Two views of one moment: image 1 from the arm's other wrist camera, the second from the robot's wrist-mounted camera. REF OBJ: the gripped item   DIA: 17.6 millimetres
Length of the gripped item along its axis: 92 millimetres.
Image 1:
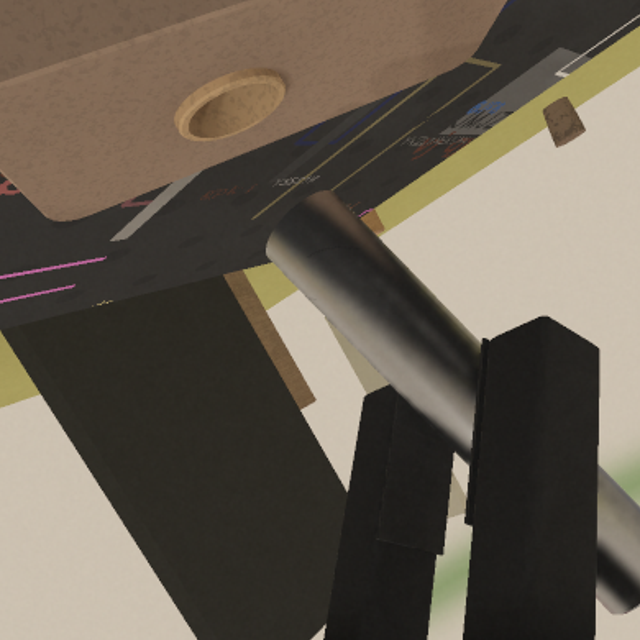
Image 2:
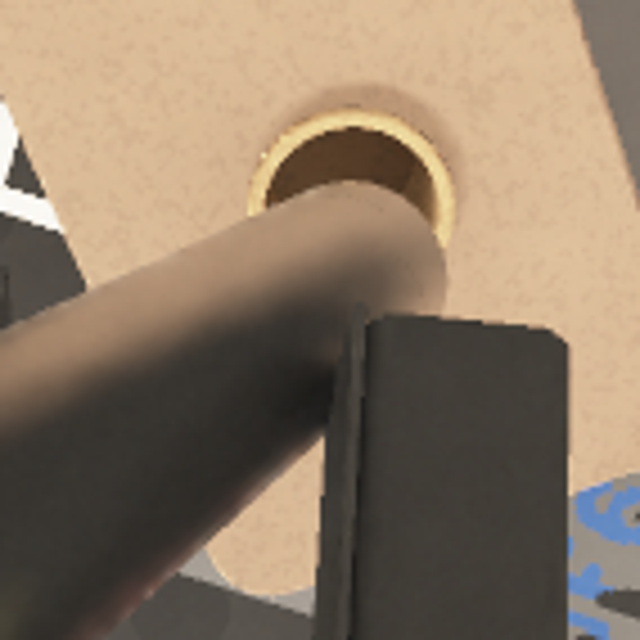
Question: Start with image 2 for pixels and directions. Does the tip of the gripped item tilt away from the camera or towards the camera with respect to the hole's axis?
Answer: away

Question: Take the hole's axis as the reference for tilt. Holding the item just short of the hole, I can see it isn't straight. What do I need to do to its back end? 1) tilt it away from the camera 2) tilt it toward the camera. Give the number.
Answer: 1

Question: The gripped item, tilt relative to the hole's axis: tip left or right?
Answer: right

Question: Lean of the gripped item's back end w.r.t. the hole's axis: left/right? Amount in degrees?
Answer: left, 16°
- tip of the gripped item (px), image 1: (303, 226)
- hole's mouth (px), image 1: (234, 111)
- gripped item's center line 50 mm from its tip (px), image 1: (487, 417)
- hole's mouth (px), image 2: (351, 214)
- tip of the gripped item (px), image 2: (350, 279)
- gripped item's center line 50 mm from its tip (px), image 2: (149, 412)
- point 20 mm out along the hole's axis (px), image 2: (362, 271)
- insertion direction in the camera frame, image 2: [0.02, -0.38, 0.92]
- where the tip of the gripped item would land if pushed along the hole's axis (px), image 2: (339, 210)
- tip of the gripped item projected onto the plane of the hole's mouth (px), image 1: (238, 107)

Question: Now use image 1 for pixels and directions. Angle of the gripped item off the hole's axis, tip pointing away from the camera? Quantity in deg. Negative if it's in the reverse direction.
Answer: 12

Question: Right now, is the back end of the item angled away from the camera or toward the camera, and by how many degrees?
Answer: Toward the camera, 12 degrees

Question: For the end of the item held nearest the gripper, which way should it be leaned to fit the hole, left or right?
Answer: left

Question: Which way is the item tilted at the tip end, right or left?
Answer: Left
